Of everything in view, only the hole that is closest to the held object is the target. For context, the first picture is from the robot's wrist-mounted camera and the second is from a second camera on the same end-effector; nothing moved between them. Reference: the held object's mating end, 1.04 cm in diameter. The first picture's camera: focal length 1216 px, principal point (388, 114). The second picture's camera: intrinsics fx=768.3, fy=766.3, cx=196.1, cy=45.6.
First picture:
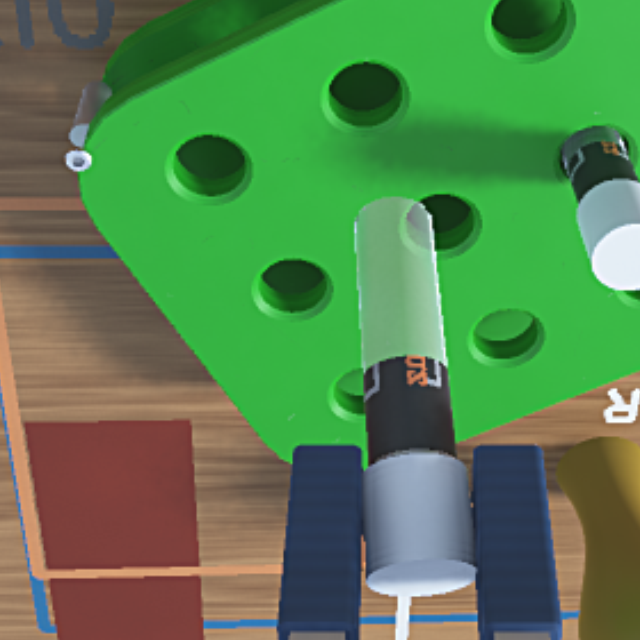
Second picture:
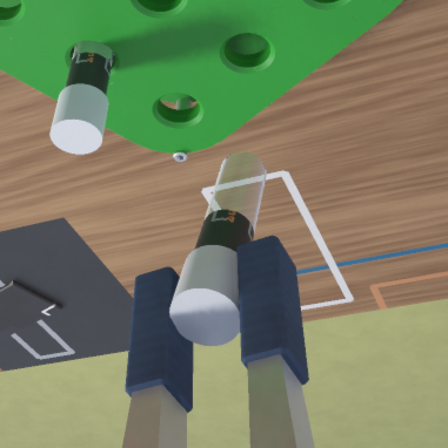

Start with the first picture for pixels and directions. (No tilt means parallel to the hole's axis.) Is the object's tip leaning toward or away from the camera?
It's leaning toward the camera.

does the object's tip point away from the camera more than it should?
no

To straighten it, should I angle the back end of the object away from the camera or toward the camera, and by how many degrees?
Toward the camera, 21 degrees

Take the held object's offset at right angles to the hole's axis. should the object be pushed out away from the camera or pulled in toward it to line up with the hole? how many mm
pushed out away from the camera, 2.2 mm

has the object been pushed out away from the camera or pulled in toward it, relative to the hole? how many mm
pulled in toward the camera, 2.2 mm

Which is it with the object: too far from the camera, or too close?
Too close to the camera, 2.2 mm.

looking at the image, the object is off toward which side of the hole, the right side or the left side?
the right side

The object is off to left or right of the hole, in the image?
Right

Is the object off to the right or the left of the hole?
It's off to the right.
